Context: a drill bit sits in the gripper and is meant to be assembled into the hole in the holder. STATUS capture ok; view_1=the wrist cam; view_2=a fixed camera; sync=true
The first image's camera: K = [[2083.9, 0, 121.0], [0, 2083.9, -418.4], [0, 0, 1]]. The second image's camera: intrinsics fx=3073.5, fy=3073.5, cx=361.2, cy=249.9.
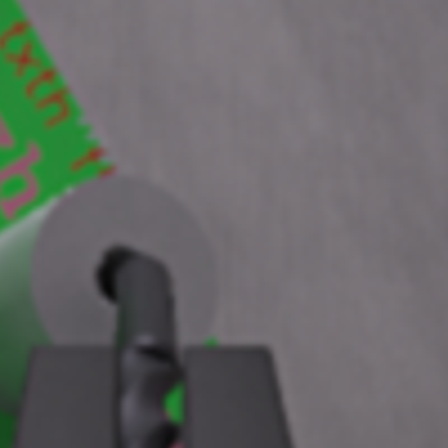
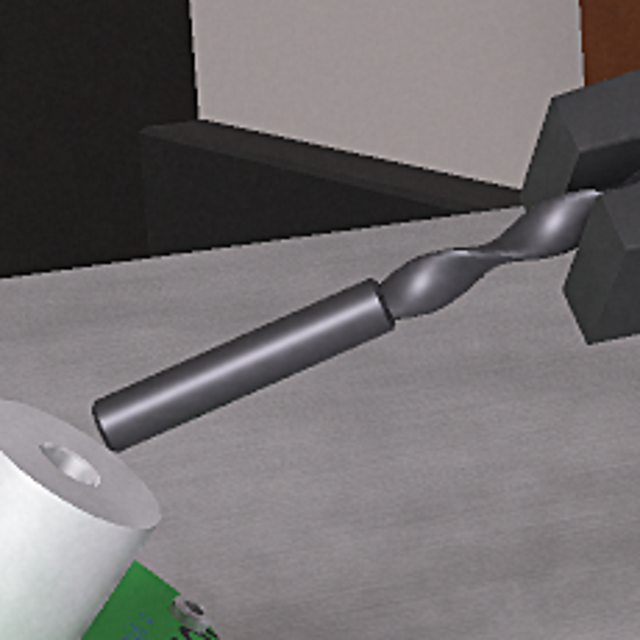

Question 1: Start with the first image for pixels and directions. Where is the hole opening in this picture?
[126, 277]

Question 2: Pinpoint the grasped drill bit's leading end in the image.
[144, 282]

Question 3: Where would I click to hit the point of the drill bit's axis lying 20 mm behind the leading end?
[147, 353]

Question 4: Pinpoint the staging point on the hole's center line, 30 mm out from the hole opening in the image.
[292, 192]

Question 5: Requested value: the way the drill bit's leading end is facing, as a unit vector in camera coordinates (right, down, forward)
[0.00, 0.09, 1.00]

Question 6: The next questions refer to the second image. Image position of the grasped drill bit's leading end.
[101, 429]

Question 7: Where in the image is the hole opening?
[70, 463]

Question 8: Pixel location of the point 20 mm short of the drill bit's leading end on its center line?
[335, 324]

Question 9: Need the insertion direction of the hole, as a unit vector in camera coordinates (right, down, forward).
[-0.55, 0.81, 0.21]

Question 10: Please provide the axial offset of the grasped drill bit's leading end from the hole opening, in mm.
3

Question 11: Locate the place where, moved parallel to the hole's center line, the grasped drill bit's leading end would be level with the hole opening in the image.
[78, 464]

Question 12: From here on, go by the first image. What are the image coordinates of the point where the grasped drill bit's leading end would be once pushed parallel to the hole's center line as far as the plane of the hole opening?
[127, 290]

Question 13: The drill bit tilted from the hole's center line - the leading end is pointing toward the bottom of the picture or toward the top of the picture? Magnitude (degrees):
12° up

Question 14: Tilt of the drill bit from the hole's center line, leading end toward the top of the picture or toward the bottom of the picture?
up

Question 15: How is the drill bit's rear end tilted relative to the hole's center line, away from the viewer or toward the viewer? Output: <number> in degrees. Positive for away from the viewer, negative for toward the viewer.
-31

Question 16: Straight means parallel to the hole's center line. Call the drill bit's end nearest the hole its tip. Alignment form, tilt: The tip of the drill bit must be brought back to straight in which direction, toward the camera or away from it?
The tip must be brought back 31° toward the camera.

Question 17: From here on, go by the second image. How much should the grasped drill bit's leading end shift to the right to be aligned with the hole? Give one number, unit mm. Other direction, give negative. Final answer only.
-1

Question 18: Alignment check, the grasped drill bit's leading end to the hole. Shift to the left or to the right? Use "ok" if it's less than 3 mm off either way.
ok

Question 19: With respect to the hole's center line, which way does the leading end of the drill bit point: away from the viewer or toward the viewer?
toward

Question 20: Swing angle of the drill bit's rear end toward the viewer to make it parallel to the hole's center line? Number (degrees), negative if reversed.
9
